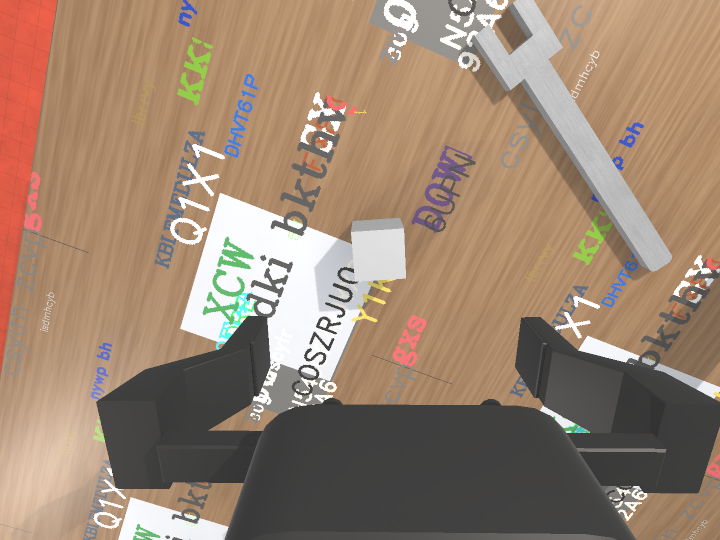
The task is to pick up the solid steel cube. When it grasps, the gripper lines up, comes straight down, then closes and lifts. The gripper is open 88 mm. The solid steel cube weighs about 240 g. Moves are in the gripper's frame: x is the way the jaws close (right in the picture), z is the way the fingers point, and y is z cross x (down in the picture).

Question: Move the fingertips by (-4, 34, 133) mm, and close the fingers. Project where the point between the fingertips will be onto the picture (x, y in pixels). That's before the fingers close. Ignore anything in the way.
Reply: (373, 293)

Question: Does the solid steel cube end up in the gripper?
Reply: No
